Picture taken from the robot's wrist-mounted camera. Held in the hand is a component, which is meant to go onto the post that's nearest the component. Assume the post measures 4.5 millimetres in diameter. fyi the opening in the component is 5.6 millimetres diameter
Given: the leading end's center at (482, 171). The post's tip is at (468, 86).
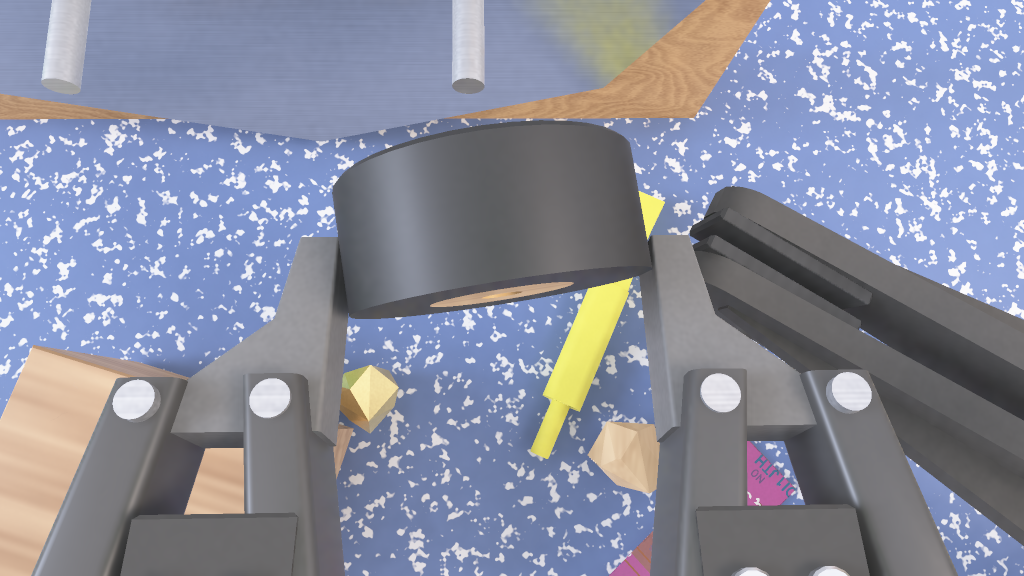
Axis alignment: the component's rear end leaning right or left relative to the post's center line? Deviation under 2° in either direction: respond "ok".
right

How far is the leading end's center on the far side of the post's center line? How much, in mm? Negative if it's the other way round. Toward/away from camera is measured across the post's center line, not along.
+0.5

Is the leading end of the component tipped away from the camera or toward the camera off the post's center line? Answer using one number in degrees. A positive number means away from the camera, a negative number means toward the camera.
-6
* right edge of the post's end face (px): (484, 86)
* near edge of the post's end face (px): (468, 78)
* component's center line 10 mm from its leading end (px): (493, 243)
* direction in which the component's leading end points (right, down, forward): [-0.16, -0.98, 0.08]
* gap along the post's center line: 12.4 mm
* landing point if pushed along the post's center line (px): (482, 88)
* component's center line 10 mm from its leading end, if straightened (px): (482, 242)
